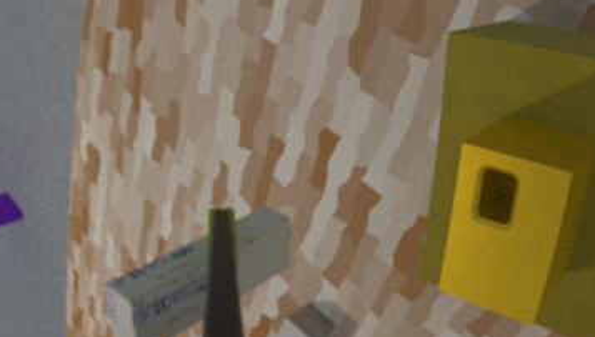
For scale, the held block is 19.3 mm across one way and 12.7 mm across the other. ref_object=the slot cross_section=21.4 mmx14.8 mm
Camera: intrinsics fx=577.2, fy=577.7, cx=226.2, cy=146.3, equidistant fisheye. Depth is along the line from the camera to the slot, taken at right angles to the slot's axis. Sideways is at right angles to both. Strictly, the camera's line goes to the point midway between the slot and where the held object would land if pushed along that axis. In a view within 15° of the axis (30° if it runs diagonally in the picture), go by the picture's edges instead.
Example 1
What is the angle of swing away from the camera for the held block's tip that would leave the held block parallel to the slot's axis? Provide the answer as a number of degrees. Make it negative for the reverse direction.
1

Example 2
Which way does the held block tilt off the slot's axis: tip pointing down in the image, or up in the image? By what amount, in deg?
1 deg up

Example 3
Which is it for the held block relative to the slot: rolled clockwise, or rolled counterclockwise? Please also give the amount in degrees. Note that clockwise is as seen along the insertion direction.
0 deg

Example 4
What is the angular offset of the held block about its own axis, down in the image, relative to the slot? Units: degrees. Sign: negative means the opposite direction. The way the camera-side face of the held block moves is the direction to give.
0

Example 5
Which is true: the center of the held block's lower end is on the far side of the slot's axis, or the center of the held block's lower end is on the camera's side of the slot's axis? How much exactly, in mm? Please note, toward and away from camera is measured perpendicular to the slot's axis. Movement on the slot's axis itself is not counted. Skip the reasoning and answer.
30 mm to the far side

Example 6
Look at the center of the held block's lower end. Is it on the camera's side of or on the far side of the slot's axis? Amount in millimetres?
30 mm to the far side
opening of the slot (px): [495, 198]
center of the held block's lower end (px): [276, 237]
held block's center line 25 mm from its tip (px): [220, 267]
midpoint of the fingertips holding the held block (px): [222, 261]
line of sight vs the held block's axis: 49 deg
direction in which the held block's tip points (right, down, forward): [0.72, -0.27, 0.64]
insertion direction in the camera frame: [0.72, -0.24, 0.65]
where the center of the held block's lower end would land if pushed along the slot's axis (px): [400, 168]
